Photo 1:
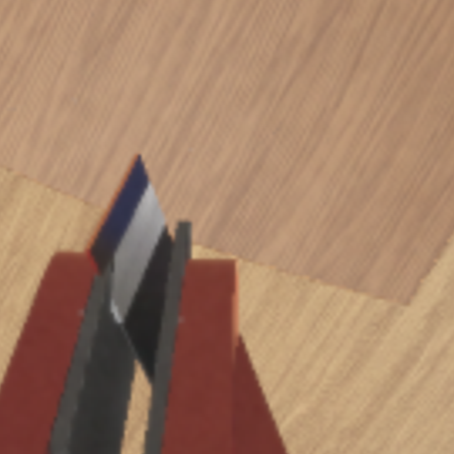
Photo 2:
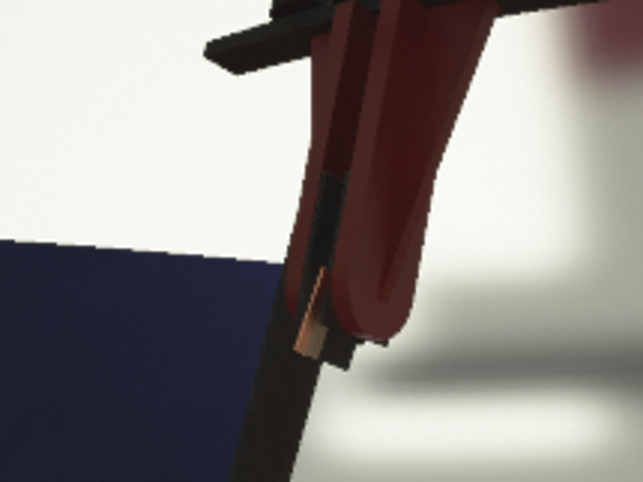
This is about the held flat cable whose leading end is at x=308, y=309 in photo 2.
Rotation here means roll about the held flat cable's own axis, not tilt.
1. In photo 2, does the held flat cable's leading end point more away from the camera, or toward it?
toward

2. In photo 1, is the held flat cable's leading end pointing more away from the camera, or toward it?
toward

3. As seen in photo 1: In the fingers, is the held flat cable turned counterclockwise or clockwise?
clockwise

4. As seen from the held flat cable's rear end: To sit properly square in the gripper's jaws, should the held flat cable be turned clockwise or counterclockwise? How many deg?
clockwise, 9°

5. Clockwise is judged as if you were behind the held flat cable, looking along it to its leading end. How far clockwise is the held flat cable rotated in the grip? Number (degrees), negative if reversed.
-9

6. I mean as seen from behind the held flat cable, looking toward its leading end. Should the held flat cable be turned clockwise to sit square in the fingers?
yes
